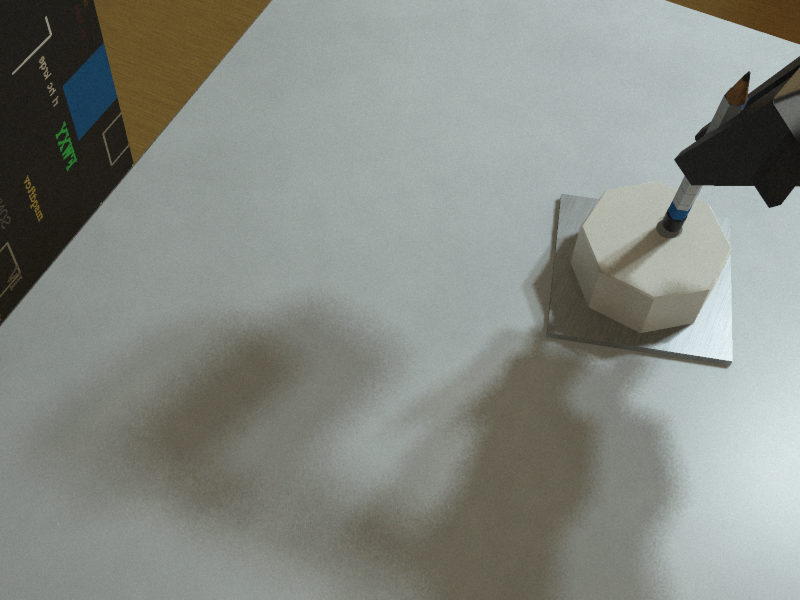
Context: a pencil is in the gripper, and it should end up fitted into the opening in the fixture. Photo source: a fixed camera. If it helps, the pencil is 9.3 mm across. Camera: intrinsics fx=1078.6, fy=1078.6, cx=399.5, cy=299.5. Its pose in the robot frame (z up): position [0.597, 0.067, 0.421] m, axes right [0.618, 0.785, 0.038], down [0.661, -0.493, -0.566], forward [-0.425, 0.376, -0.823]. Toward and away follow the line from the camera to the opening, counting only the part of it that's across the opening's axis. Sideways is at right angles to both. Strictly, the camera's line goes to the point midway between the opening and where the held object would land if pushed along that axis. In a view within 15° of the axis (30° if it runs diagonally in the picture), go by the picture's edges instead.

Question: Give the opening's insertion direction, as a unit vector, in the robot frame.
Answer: [0.00, 0.00, -1.00]

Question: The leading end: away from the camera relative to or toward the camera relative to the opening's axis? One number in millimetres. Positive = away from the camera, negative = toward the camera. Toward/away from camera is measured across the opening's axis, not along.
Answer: -0.2

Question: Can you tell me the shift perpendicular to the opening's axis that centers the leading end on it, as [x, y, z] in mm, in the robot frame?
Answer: [-0.9, -0.2, 0.0]

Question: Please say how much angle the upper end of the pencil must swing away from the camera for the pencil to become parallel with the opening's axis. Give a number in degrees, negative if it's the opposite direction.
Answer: 10

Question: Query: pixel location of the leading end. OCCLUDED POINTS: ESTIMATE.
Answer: x=671, y=224

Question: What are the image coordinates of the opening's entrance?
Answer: x=668, y=227

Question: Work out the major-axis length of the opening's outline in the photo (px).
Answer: 24

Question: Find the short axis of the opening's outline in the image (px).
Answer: 18

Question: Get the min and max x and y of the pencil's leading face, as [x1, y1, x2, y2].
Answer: [663, 217, 679, 231]

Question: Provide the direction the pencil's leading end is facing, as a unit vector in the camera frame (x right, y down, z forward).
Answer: [-0.01, 0.41, 0.91]

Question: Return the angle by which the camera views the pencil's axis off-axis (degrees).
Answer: 31

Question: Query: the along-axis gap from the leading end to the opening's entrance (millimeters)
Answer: 3.1

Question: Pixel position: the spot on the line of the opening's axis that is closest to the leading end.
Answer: x=670, y=223
